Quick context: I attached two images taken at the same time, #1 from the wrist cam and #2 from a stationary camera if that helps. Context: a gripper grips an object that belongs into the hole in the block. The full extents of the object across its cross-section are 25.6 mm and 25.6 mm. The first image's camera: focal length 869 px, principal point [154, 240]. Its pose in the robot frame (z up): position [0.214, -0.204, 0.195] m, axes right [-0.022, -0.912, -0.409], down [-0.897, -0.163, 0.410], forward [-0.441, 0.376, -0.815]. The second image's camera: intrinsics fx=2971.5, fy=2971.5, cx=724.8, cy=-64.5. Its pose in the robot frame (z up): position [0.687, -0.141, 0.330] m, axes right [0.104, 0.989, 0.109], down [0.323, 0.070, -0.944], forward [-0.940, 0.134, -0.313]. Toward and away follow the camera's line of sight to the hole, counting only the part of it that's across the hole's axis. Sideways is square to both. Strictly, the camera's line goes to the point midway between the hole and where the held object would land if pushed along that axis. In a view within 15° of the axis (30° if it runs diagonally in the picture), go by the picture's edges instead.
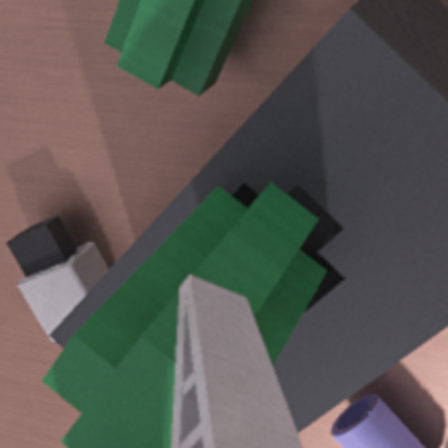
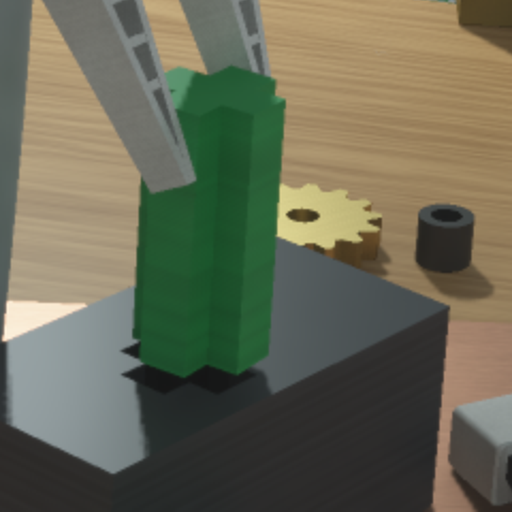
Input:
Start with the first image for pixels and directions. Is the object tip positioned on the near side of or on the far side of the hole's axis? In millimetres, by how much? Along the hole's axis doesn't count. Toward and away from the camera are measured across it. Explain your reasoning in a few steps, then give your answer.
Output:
The first image: tip at [256, 247], hole at [275, 248]
The second image: tip at [200, 346], hole at [188, 362]
Let g be the gap along the axis, d the offset away from the first image's camera, and s the offset to the right in the first image
s ≈ -3.0 mm
In the first image it looks 1.9 mm out along the axis: 0.51 g + 0.86 d + 0.01 s = 1.9
In the second image it looks 3.3 mm out along the axis: 0.89 g + 0.39 d + 0.24 s = 3.3
Solving: g = 4.8 mm, d = -0.6 mm
=> 0.6 mm to the near side
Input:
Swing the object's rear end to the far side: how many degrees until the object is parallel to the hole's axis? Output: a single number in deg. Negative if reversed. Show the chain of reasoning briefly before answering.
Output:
Tip at [256, 247]
50 mm back along its center line: [146, 393]
If it were straight, that would be at [146, 393]
The difference has a component of 0.0 px to the far side
At about 5.15 px/mm, that's 0.0 / 5.15 = 0.0 mm
Its rear end leans asin(0.0 / 50) = 0° that way
=> 0
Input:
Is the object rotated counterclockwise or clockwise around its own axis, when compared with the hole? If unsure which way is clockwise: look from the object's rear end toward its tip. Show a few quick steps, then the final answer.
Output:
Across its tip, its midline runs from [203, 205] to [309, 289]
Matched to the hole, that would run from [207, 200] to [305, 294]
So it's rolled about 7° counterclockwise
=> Counterclockwise
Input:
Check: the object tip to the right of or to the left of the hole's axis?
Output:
Left
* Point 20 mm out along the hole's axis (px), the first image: [241, 296]
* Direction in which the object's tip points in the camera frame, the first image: [0.41, -0.41, 0.81]
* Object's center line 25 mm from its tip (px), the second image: [207, 233]
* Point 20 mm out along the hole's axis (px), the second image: [193, 273]
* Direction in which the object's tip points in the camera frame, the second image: [-0.11, 0.94, 0.31]
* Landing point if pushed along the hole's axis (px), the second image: [199, 368]
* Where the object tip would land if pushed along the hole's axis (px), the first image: [264, 237]
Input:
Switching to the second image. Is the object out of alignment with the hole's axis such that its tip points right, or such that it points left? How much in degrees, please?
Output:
0 degrees
